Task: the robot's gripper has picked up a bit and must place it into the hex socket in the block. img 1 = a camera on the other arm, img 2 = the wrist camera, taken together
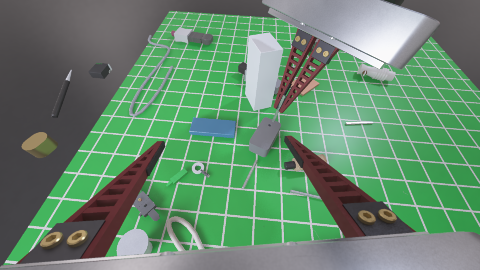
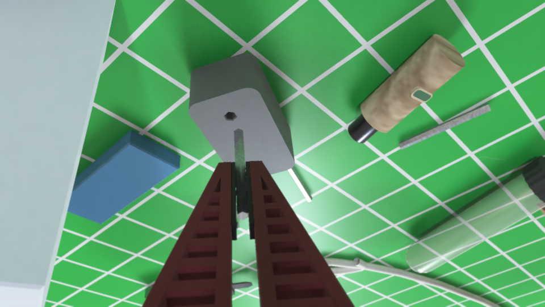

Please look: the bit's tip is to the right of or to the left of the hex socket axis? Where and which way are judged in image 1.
right
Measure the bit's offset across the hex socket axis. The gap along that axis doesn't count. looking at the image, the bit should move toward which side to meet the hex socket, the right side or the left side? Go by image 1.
the left side
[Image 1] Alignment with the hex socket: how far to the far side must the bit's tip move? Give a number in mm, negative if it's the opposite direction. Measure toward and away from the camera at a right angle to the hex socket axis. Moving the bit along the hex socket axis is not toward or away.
0.4
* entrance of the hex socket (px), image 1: (270, 125)
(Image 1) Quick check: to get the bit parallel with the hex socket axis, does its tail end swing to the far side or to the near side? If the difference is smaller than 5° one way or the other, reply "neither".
near side
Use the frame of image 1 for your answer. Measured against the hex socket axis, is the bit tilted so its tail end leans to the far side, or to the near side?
far side
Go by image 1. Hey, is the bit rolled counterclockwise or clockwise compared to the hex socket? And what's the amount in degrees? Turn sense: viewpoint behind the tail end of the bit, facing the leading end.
Unclear from this view: probably between 43° clockwise and 13° clockwise. I'd look again from closer, or from another side.
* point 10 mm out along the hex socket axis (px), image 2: (230, 137)
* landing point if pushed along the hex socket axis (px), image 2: (237, 113)
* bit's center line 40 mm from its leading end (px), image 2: (242, 213)
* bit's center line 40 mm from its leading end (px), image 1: (284, 96)
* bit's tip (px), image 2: (238, 132)
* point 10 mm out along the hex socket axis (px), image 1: (271, 120)
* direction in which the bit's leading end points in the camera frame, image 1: [-0.21, 0.69, 0.69]
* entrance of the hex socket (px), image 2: (230, 116)
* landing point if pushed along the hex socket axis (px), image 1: (272, 126)
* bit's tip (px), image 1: (273, 121)
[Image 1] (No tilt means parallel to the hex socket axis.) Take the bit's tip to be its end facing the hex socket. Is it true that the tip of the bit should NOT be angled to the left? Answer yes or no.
yes
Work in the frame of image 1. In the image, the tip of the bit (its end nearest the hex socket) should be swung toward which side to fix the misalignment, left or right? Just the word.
right
